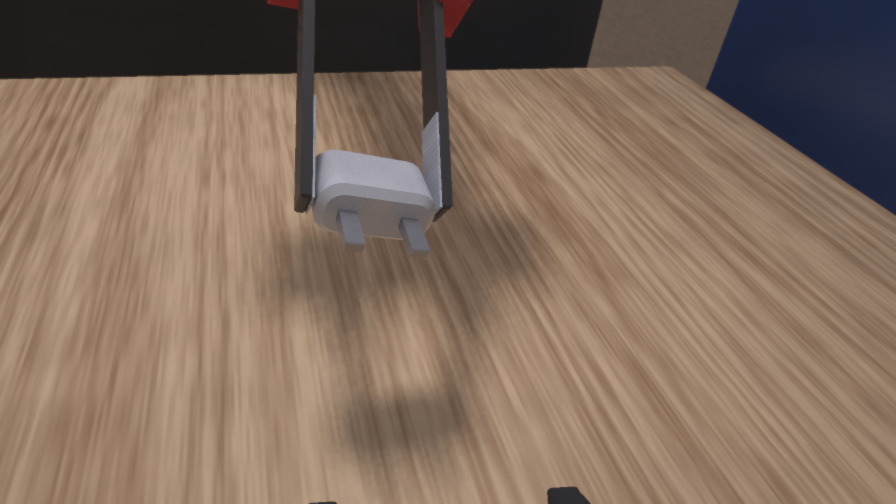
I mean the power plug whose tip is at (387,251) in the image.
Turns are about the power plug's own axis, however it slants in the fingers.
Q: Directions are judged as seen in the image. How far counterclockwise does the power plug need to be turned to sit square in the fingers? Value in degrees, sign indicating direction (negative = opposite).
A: 5
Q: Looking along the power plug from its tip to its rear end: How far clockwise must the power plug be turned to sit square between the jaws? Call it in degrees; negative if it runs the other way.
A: -5
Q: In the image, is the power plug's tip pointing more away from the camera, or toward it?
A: Toward
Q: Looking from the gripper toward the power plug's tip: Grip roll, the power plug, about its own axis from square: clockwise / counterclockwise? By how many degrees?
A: Counterclockwise, 5°
